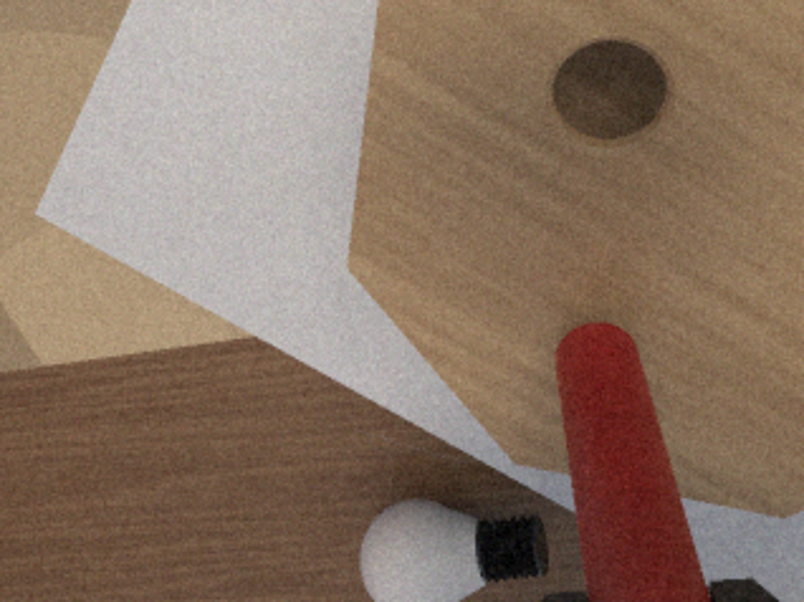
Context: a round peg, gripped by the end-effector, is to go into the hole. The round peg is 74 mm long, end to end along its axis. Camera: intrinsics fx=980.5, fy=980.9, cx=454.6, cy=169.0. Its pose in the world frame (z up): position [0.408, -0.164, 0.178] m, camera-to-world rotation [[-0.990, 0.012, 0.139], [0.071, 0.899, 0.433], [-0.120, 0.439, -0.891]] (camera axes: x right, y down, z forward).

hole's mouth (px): [609, 98]
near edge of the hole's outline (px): [608, 43]
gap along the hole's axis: 4.3 mm
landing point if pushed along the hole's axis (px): [596, 340]
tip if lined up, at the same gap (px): [610, 111]
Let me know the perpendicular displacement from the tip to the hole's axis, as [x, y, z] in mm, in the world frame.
[-2.0, -37.8, 0.0]
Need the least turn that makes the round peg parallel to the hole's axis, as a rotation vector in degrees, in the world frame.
[-5, 6, 0]
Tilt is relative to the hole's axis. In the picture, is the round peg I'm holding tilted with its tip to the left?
Yes
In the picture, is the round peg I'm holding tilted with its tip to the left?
Yes
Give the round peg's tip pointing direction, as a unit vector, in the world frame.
[0.11, 0.08, -0.99]
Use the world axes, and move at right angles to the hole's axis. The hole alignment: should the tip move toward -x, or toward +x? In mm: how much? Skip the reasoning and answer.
-x, 2.0 mm
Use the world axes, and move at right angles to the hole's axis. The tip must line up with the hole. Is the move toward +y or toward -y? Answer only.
-y
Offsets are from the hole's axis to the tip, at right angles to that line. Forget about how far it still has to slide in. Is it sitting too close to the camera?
No
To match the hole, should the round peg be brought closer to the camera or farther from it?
Closer
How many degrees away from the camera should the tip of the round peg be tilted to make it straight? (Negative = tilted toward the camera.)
-4.5°
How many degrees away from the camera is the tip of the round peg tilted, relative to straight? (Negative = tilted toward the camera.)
4.5°
